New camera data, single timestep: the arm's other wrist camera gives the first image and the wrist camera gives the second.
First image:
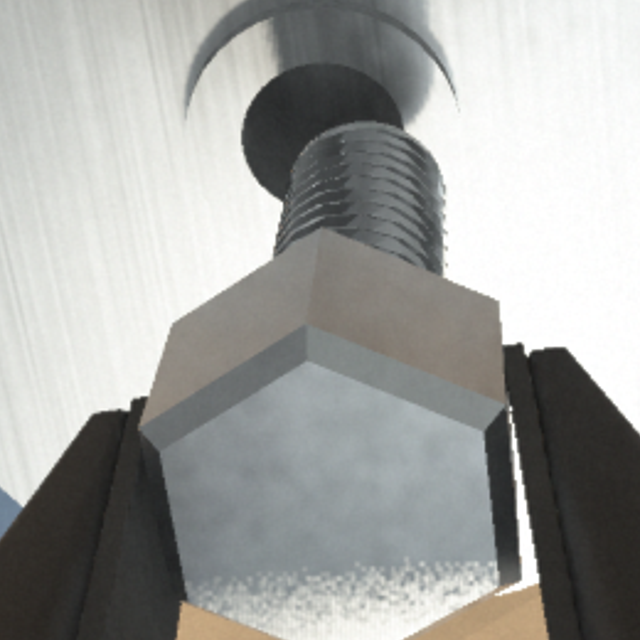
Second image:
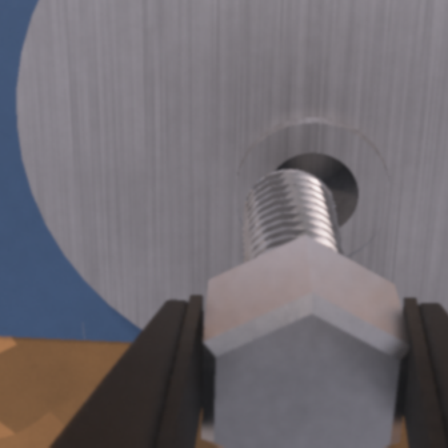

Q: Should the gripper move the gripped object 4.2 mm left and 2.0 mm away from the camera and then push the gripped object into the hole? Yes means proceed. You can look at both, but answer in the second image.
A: No. That move goes the wrong way. Swing the gripped object's back end 3° left, pivoting on its tip. Move the gripped object 4.2 mm right and 2.0 mm away from the camera. Then guide it straight in.
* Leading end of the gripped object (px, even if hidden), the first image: [367, 191]
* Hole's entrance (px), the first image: [322, 139]
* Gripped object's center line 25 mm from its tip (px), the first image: [352, 323]
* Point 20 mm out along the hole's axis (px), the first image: [319, 227]
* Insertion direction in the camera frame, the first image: [0.02, -0.37, 0.93]
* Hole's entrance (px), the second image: [312, 194]
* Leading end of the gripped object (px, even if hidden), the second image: [289, 208]
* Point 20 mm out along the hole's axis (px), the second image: [313, 248]
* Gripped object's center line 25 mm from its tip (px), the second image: [295, 286]
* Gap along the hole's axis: 9.8 mm
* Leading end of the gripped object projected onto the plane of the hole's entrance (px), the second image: [290, 184]
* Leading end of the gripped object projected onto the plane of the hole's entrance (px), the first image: [366, 150]
